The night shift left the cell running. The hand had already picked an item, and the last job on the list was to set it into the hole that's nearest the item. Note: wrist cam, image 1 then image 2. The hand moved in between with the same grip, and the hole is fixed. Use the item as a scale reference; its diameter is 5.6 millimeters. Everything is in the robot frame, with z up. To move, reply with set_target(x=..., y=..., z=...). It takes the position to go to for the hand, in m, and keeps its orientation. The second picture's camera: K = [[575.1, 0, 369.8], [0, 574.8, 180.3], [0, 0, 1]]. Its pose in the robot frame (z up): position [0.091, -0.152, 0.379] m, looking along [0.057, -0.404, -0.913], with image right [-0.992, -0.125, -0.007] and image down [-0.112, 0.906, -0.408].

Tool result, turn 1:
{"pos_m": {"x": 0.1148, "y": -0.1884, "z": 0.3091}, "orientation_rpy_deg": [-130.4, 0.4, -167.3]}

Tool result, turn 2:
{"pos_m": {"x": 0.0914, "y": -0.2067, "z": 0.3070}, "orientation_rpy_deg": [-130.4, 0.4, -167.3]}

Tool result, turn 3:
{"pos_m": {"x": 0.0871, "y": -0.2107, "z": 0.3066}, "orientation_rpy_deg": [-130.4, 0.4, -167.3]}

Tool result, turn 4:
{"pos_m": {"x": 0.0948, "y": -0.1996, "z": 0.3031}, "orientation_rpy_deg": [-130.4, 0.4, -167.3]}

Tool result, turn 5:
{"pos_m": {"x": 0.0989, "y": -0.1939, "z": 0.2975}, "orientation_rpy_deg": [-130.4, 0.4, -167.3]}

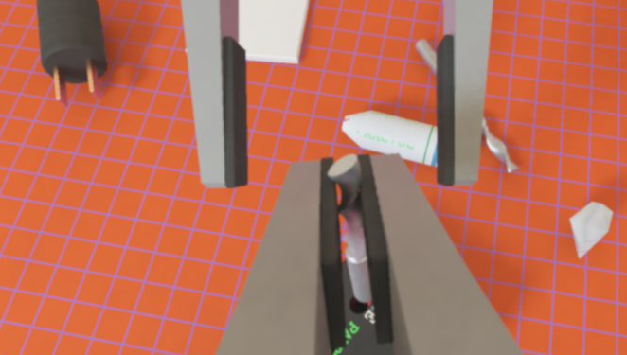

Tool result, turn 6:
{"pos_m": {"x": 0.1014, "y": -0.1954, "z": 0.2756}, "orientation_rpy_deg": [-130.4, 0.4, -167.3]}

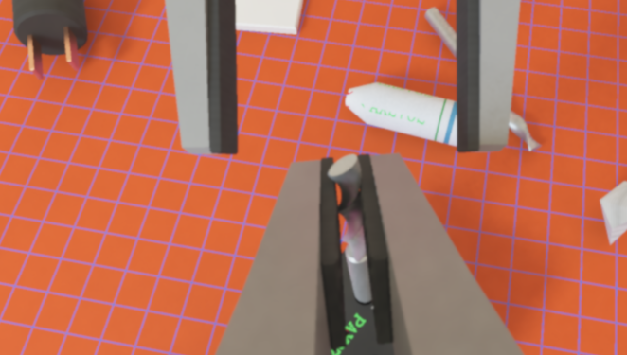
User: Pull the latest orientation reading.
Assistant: [-130.4, 0.4, -167.3]

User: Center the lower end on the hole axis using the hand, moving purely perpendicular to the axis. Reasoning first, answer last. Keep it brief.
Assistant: Now at {"x": 0.1014, "y": -0.1954, "z": 0.2756}
Move by {"x": -0.0001, "y": 0.0000, "z": 0.0000}
x: 0.1014 - 0.0001 = 0.1013
y: -0.1954 + 0.0000 = -0.1954
z: 0.2756 + 0.0000 = 0.2756
So: set_target(x=0.1013, y=-0.1954, z=0.2756)

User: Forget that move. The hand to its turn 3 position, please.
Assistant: set_target(x=0.0871, y=-0.2107, z=0.3066)
